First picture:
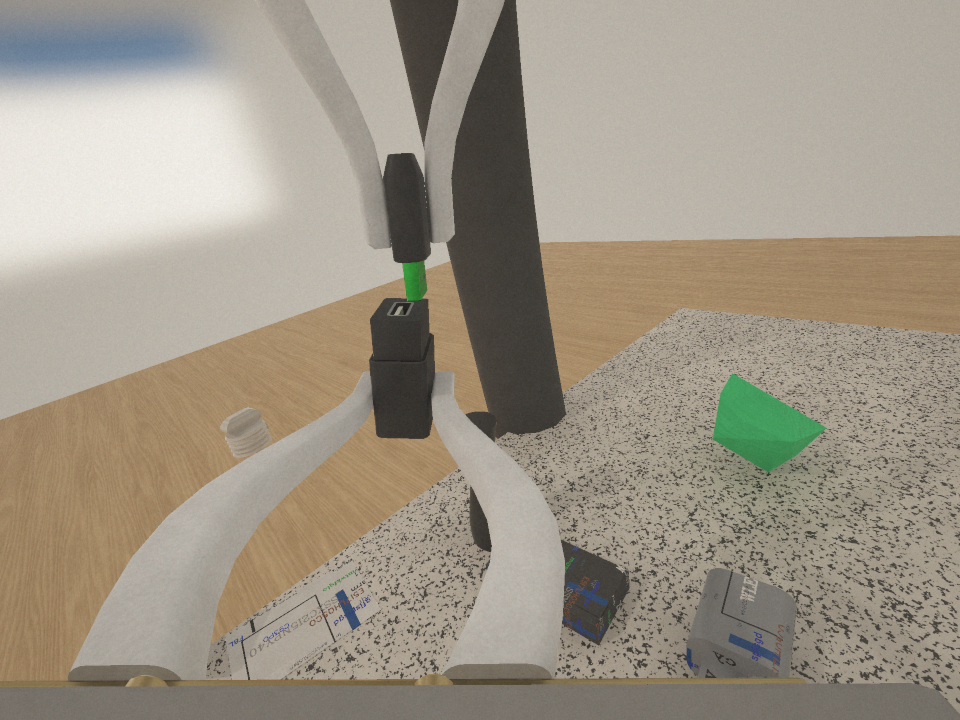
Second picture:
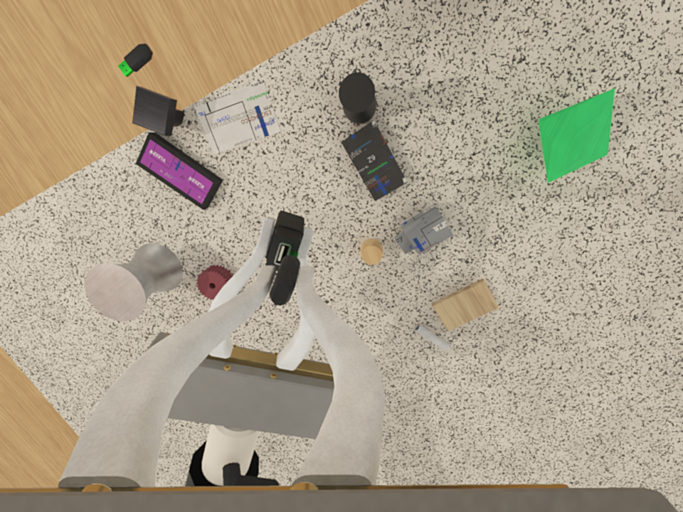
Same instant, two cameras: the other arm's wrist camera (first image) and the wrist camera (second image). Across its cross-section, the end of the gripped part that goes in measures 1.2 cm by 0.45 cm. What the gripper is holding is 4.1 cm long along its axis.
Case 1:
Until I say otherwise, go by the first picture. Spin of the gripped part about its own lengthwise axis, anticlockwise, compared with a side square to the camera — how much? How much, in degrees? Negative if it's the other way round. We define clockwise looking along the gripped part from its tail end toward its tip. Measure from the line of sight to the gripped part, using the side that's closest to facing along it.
-12
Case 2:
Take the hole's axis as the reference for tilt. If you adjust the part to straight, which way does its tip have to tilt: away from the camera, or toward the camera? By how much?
Away from the camera, 2 degrees
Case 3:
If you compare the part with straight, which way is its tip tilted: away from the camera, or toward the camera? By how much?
Toward the camera, 2 degrees
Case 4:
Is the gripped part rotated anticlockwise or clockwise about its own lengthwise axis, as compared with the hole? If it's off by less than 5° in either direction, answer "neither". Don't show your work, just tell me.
neither
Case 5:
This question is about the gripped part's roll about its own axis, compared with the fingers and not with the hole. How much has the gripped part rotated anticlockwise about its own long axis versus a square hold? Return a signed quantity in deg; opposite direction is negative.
-21
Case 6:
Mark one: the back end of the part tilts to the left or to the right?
left
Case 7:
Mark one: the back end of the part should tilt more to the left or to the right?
right
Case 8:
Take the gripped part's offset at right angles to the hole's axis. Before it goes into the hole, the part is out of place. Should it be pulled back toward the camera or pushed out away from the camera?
Pushed out
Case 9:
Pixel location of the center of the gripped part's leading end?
(417, 296)
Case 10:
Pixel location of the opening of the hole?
(401, 308)
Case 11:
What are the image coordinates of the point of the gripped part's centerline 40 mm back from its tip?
(401, 158)
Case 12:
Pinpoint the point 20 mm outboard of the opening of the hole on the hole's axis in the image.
(397, 245)
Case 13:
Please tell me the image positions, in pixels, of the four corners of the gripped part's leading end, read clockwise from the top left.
(414, 291), (427, 290), (421, 300), (406, 301)
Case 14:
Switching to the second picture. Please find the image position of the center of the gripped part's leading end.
(291, 260)
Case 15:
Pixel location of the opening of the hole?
(282, 254)
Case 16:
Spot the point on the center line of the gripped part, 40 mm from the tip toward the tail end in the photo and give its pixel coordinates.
(280, 294)
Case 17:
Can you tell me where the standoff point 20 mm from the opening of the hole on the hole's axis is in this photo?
(279, 270)
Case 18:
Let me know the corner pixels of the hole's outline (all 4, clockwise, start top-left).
(281, 243), (289, 246), (283, 265), (275, 262)
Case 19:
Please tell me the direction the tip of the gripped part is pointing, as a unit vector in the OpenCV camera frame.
[-0.01, -0.36, 0.93]
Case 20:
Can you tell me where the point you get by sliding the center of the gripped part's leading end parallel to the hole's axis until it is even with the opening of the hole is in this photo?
(291, 257)
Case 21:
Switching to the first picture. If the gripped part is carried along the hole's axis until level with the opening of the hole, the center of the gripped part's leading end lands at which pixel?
(418, 309)
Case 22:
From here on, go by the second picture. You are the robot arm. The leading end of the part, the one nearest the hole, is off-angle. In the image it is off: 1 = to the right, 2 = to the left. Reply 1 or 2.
1
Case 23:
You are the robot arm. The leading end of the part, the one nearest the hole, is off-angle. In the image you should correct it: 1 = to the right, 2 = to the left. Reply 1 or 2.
2
